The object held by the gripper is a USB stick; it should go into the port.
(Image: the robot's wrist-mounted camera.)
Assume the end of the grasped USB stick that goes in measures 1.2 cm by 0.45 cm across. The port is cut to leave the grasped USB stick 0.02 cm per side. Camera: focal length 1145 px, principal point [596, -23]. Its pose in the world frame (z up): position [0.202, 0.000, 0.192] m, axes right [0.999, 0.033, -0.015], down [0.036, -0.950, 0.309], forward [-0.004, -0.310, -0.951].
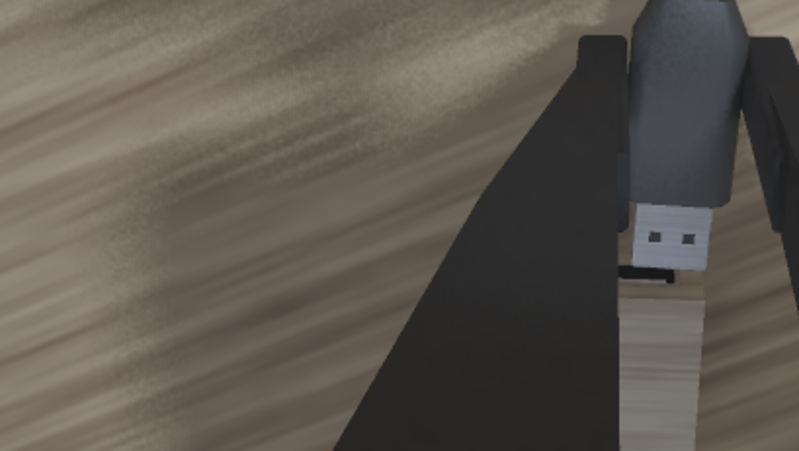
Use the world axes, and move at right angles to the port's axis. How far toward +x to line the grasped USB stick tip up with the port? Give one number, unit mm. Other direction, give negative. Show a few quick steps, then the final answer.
Move to the right ≈ -4.9 mm, along [1.00, 0.00, 0.06]
Move away from the viewer ≈ 5.5 mm, along [0.06, 0.00, -1.00]
x: -4.9 × 1.0 + 5.5 × 0.06 = -4.6 mm
Answer: -4.6
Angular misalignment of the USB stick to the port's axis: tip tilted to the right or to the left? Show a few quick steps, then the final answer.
Tip at [668, 261]
30 mm back along its center line: [684, 90]
If it were straight, that would be at [678, 90]
The difference has a component of 6.5 px to the right
At about 6.57 px/mm, that's 6.5 / 6.57 = 1.0 mm
Its back end leans asin(1.0 / 30) = 2° that way, so its tip points to the left
Answer: Left
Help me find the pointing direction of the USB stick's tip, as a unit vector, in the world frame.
[-0.03, -1.00, 0.00]
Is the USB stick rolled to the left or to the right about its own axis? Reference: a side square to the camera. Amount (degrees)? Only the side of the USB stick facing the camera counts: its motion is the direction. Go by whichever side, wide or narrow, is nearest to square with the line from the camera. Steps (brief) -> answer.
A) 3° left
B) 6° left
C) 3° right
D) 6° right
Across its tip, its midline runs from [630, 259] to [705, 264]
Square to the camera, that would run from [631, 257] to [705, 266]
So it's rolled about 6° to the right
Answer: D
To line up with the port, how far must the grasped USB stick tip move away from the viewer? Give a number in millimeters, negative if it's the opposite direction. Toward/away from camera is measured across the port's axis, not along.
+5.5
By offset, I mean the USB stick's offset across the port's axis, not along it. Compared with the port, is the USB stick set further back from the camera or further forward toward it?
Further forward
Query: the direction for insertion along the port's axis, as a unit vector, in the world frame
[0.00, -1.00, 0.00]
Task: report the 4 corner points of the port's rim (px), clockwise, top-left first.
[600, 264], [673, 267], [675, 284], [599, 281]
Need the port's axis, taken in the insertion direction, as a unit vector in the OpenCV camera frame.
[-0.03, 0.95, 0.31]
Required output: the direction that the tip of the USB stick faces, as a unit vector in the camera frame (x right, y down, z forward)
[-0.07, 0.95, 0.31]
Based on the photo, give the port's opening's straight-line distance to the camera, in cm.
19.8 cm
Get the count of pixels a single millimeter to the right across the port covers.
6.0
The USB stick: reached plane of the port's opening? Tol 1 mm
No
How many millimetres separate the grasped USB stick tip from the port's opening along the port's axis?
6.2 mm
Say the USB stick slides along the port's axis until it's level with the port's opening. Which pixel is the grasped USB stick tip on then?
[666, 295]
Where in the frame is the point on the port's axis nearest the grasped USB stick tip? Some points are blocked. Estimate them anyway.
[639, 241]
